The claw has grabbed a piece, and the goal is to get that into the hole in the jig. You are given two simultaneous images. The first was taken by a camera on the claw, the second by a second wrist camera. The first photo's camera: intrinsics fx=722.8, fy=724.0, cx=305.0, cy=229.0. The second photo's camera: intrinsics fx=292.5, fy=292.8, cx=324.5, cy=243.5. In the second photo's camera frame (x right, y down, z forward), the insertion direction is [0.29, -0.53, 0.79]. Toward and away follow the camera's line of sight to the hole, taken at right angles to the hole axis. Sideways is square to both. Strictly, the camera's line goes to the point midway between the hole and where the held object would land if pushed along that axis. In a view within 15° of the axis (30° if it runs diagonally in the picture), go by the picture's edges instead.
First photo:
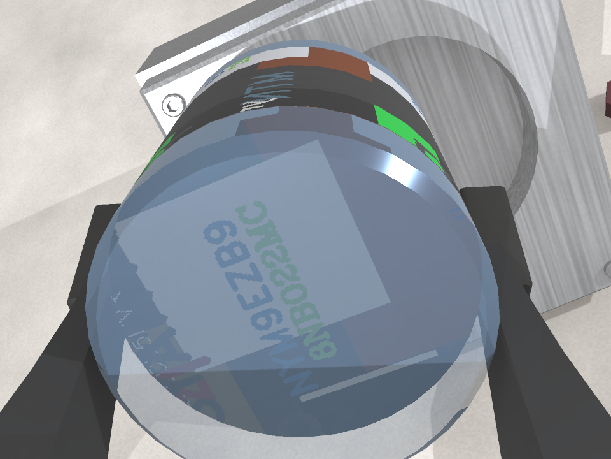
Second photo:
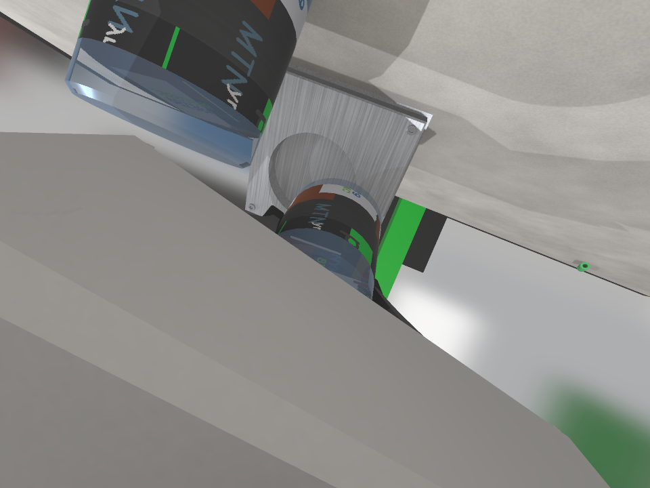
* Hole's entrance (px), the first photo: [416, 162]
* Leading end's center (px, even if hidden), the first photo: [303, 169]
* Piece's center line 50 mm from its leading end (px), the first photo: [295, 280]
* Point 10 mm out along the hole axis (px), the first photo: [425, 176]
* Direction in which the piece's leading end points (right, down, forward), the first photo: [0.02, -0.41, 0.91]
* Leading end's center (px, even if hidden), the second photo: [335, 219]
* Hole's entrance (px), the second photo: [310, 180]
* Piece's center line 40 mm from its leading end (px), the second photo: [320, 260]
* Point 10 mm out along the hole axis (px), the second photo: [305, 186]
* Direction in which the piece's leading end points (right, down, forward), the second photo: [0.22, -0.58, 0.78]
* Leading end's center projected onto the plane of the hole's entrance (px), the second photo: [339, 212]
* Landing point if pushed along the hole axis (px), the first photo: [300, 155]
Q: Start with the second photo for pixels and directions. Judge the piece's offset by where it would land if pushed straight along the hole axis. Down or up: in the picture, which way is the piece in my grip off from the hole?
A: down
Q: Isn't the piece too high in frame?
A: No
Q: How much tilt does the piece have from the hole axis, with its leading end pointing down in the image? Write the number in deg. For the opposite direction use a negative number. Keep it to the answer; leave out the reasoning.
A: -3
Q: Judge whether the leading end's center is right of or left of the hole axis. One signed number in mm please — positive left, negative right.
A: -19.0
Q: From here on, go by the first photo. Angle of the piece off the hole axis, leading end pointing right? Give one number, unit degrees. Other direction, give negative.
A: 5
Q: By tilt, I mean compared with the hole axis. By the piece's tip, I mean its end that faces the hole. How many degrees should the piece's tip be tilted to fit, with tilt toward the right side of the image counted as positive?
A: -5°
